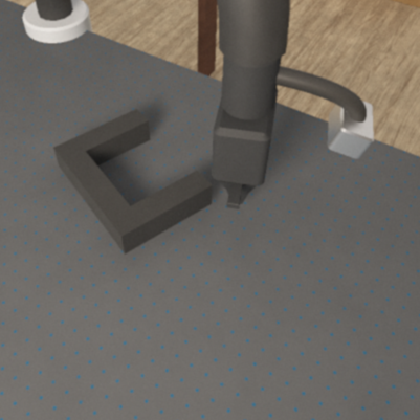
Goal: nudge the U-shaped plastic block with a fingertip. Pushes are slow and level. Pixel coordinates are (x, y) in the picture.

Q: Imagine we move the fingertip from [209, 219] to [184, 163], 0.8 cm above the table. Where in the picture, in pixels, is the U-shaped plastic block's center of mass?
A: [121, 180]

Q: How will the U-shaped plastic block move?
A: It slides, and turns counterclockwise by about 35° (seen from above).
